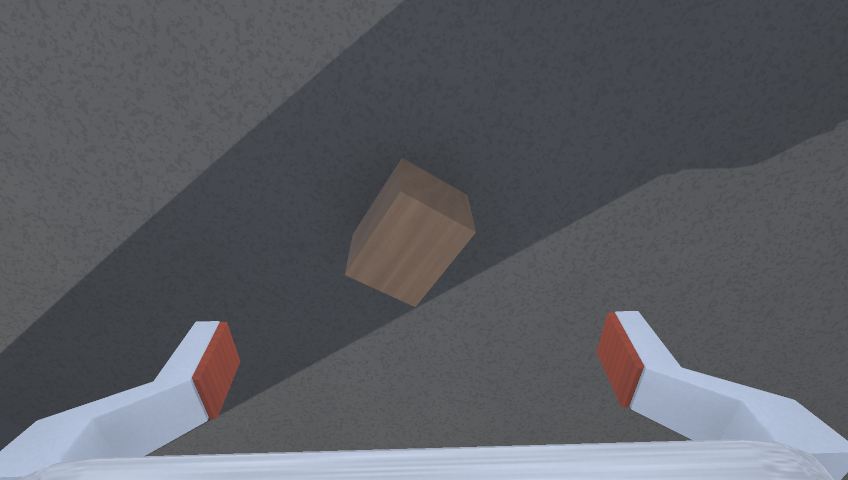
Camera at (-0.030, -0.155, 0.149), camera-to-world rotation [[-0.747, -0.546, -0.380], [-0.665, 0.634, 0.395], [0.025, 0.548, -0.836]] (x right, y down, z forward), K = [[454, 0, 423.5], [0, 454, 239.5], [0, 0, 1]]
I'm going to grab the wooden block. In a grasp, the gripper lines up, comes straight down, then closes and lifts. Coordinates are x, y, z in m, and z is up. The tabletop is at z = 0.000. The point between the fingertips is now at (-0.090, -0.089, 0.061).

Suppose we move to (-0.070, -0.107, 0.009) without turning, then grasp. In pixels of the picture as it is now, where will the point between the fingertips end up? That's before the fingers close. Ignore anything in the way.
(408, 165)

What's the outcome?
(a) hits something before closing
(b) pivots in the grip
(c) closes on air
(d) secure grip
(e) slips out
e
